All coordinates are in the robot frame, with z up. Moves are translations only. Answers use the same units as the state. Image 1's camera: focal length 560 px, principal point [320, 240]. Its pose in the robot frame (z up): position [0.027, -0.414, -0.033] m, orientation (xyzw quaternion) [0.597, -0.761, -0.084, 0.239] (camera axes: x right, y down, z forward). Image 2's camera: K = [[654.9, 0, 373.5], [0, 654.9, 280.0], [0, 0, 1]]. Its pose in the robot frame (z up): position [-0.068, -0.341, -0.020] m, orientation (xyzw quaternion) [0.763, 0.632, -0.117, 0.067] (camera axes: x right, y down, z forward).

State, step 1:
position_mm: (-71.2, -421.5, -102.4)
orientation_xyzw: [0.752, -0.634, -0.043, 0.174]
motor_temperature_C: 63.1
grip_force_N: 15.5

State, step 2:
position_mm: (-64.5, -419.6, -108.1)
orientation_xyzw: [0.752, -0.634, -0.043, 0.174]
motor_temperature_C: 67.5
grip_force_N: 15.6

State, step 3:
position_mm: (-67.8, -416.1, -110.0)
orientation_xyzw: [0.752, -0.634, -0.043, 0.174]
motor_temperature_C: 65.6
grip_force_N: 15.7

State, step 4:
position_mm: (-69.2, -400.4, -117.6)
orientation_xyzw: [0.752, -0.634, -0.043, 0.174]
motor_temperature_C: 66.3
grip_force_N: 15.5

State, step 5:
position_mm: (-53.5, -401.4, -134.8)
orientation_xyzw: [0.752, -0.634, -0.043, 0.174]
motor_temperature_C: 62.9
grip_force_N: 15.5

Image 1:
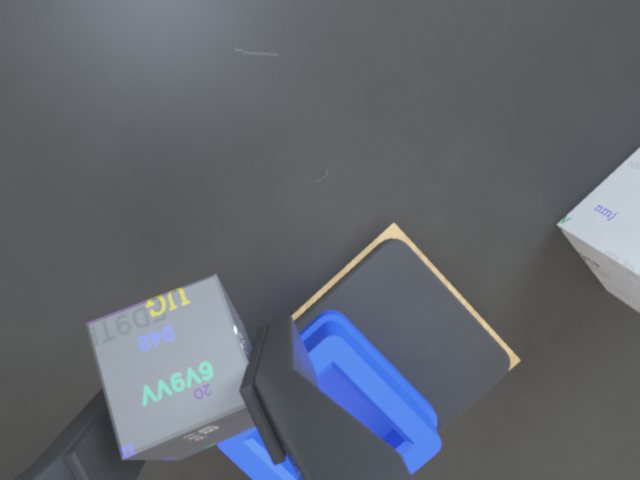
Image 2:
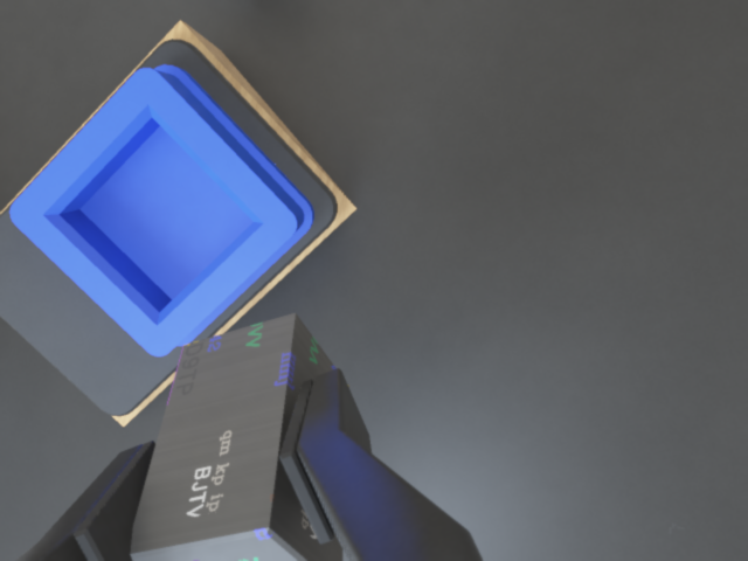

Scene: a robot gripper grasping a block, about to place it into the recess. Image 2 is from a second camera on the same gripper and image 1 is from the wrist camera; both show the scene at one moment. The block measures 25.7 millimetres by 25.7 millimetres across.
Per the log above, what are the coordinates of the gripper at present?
(-53.5, -401.4, -134.8)

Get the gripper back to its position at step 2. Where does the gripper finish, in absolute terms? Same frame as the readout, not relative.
(-64.5, -419.6, -108.1)

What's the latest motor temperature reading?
62.9 C

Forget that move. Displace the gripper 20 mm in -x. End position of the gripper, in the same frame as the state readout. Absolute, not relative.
(-73.5, -401.4, -134.8)

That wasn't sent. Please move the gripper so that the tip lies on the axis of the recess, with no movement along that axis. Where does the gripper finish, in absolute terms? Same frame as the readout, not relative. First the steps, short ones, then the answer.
Now at (-53.5, -401.4, -134.8)
Move by (-31.7, -22.7, 14.5)
x: -53.5 - 31.7 = -85.2
y: -401.4 - 22.7 = -424.1
z: -134.8 + 14.5 = -120.3
Answer: (-85.2, -424.1, -120.3)
